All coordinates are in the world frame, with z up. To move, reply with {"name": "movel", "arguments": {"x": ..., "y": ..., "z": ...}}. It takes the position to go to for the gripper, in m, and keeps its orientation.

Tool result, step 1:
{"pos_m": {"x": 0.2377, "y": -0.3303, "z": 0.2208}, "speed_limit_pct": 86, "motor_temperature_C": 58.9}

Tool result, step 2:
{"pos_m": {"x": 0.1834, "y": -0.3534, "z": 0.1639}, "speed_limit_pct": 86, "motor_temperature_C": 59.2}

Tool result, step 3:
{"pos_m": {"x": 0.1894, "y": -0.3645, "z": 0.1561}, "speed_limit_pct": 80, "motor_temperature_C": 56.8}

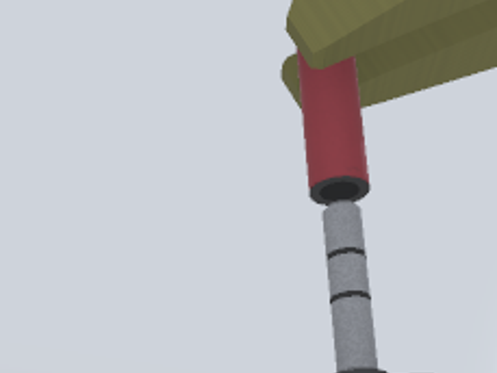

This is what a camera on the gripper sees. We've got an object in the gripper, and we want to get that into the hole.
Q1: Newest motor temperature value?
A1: 56.8 C
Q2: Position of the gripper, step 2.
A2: {"x": 0.1834, "y": -0.3534, "z": 0.1639}
